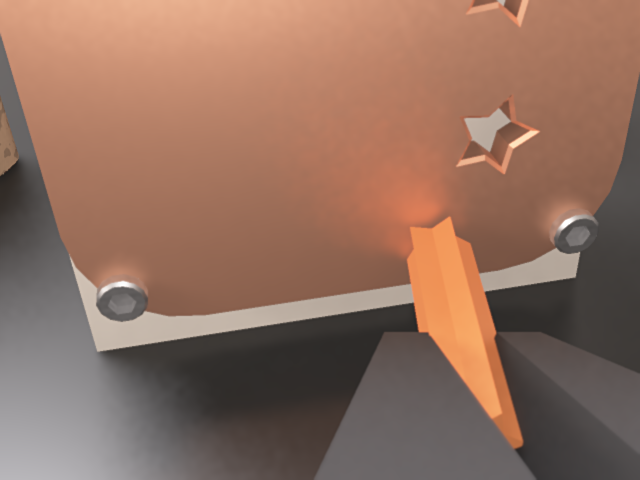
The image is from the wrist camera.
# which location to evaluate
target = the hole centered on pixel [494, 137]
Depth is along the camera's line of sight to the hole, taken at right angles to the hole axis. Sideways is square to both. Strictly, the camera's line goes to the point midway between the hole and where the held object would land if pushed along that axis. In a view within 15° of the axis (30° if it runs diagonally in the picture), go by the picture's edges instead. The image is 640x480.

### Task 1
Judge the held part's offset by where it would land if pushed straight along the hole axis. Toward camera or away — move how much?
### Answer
8.6 mm toward the camera.
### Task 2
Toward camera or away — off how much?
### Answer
8.6 mm away from the camera.
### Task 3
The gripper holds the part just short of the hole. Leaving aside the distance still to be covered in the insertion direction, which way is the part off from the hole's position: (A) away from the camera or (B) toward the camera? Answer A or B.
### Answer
A
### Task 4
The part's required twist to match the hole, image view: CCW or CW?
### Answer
CCW
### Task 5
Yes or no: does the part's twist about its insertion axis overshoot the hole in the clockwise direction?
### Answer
Yes
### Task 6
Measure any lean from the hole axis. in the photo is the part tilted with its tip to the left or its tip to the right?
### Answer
right
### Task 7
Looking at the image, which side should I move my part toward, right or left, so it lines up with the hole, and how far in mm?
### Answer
Right, 13.6 mm
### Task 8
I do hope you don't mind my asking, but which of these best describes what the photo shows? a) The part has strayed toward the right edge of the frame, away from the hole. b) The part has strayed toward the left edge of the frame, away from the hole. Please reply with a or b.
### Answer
b
